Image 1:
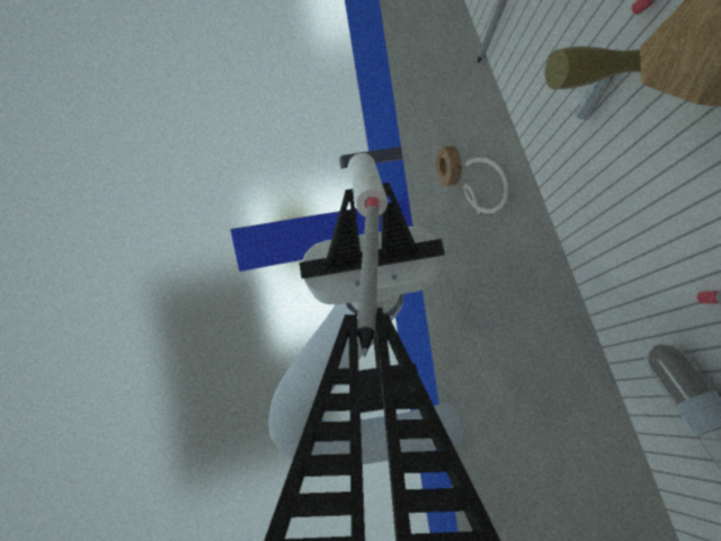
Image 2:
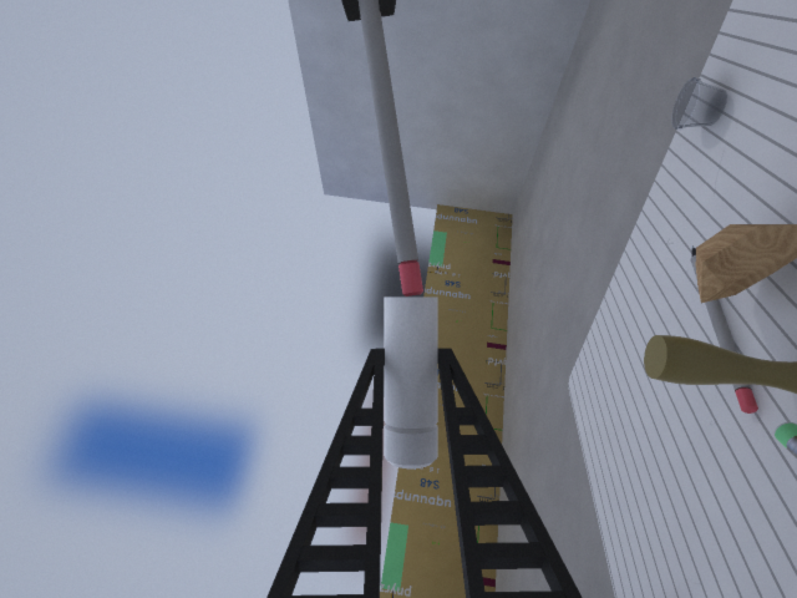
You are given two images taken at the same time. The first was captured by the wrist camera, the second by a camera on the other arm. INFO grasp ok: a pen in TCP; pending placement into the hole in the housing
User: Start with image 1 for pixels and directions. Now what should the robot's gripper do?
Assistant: Swing the pen's tail end 8.3° to the right and 3.6° further from the camera, pivoting on its leading end. Move the pen 1.0 mm to the left and 1.2 mm further from the camera. Then push it straight in.
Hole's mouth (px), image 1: (371, 203)
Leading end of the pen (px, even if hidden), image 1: (373, 201)
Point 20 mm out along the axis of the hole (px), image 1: (376, 220)
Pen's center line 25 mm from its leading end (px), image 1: (372, 222)
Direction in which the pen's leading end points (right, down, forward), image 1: [0.04, -0.59, 0.81]
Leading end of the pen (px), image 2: (413, 295)
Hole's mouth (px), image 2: (411, 297)
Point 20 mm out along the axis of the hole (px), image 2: (411, 239)
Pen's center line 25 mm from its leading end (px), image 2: (402, 225)
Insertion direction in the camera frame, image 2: [0.00, 1.00, 0.02]
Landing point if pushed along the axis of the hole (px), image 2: (413, 297)
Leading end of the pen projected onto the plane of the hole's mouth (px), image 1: (373, 201)
